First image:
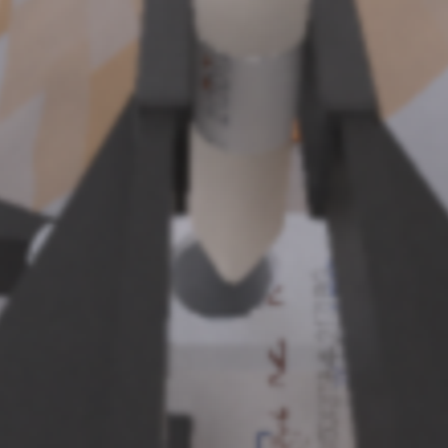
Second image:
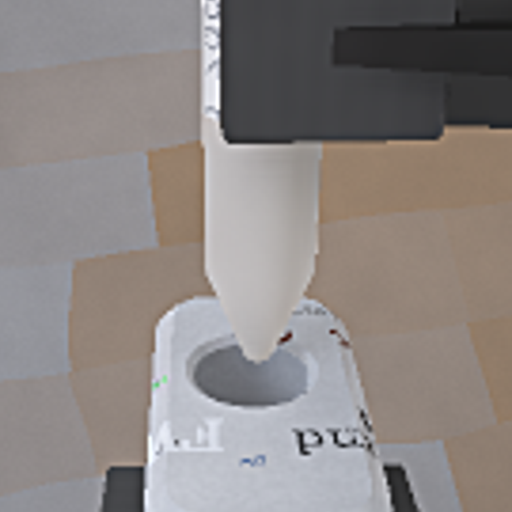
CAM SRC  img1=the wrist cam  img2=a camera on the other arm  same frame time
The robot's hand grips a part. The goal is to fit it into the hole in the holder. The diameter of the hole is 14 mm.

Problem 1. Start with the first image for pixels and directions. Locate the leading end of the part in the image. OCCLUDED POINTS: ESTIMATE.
x=233, y=272

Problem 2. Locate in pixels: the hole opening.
x=221, y=270

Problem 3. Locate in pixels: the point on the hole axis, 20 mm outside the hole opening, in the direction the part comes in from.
x=213, y=167

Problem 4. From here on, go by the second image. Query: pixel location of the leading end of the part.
x=257, y=355

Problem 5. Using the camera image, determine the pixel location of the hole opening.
x=251, y=368

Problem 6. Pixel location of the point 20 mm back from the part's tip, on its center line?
x=261, y=192

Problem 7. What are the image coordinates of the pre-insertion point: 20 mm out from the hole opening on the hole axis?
x=257, y=210

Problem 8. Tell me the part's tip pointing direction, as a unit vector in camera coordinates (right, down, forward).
[0.00, 0.85, 0.52]

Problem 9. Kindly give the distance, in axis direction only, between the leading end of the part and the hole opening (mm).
0.7 mm

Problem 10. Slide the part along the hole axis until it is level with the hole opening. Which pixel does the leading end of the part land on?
x=257, y=360

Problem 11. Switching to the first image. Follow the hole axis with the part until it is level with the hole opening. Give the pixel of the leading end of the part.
x=233, y=275

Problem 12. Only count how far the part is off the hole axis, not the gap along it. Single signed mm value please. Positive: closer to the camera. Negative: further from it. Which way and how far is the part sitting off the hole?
0.9

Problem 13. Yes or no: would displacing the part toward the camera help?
No

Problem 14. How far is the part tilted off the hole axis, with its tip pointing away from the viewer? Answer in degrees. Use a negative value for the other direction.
0

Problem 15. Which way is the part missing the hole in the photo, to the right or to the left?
It's missing it to the right.

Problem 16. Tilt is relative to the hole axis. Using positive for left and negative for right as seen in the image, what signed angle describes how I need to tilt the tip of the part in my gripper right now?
-5°

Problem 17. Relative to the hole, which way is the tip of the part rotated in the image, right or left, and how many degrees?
Left, 5 degrees
